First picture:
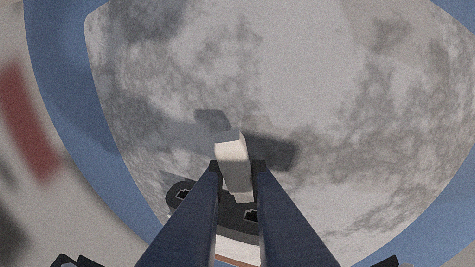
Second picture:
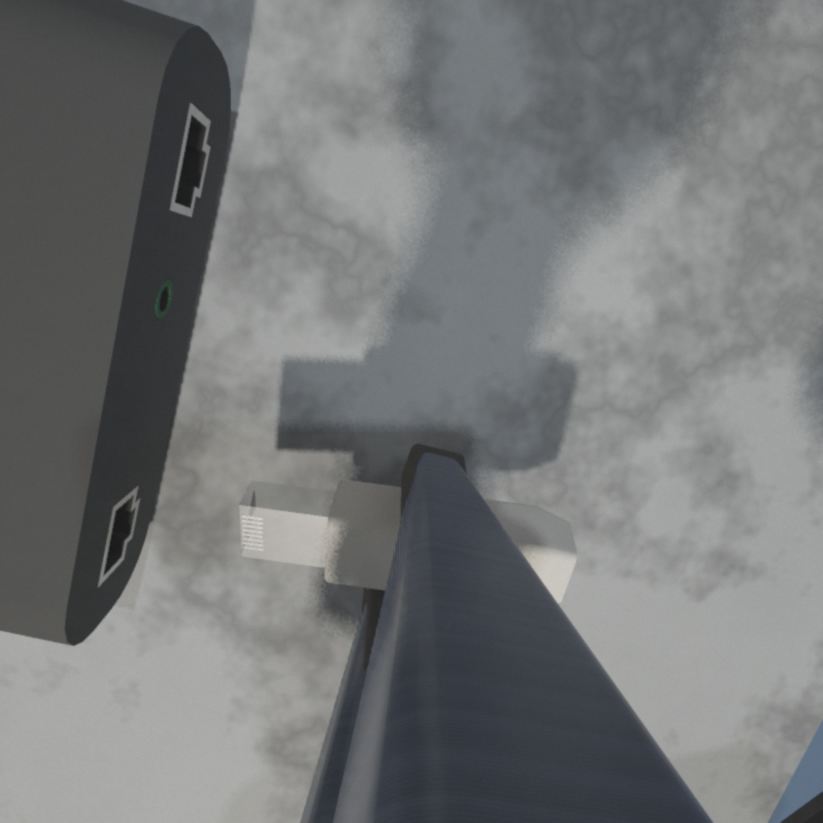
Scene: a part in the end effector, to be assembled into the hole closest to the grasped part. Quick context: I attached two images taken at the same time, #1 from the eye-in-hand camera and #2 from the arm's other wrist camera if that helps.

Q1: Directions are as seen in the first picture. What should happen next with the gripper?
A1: Swing the part's tail end 10° to the right and 3° further from the camera, pivoting on its leading end. Roll it 19° clockwise, as seen from its tail end. Move the part 7 mm to the right and 3 mm nearer to the camera. Then slide it straight in.
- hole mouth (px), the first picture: (253,217)
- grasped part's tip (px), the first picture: (245,198)
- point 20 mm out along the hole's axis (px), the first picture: (254,203)
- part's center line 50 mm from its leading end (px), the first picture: (229,144)
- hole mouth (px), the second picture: (118,534)
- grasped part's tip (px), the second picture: (245,518)
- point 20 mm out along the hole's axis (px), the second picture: (236,562)
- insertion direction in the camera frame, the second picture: [-0.96, -0.26, -0.11]
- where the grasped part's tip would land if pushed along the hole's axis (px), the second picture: (131,490)
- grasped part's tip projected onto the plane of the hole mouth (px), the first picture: (244,212)
